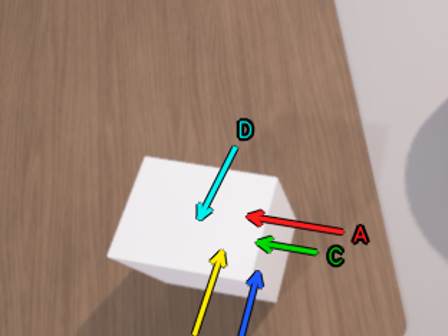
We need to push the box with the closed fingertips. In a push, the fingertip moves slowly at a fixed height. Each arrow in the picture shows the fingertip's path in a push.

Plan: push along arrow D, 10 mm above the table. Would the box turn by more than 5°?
Yes.
